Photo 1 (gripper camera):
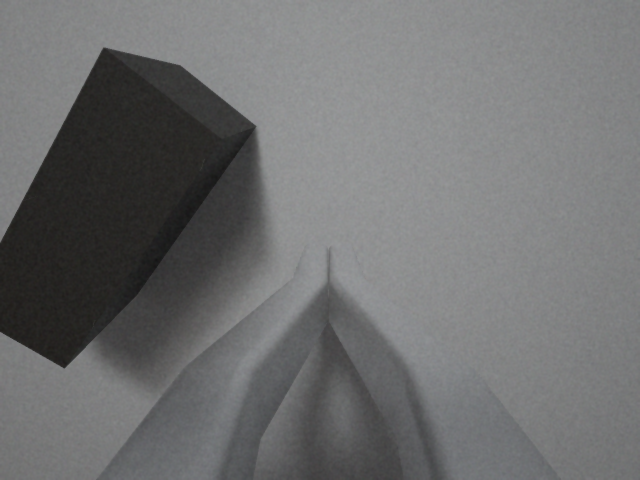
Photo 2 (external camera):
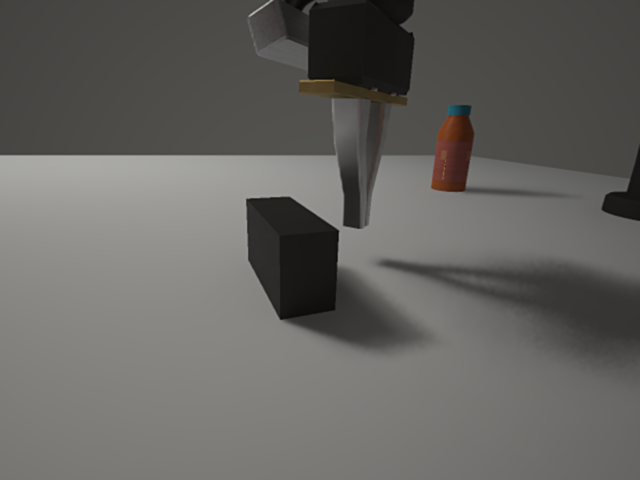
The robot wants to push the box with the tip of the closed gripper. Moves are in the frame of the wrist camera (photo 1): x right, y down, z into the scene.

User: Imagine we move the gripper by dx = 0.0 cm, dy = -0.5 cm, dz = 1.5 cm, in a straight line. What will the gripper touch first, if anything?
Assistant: Nothing

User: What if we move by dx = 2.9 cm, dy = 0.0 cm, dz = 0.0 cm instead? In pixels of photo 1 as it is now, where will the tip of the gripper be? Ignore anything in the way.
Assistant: (425, 266)

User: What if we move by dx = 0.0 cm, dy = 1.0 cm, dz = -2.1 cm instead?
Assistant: (330, 313)

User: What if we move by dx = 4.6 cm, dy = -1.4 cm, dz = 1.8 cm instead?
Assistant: (458, 223)

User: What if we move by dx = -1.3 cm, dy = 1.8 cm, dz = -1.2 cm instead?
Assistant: (280, 336)

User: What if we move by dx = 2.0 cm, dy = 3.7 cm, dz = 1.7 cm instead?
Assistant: (384, 368)
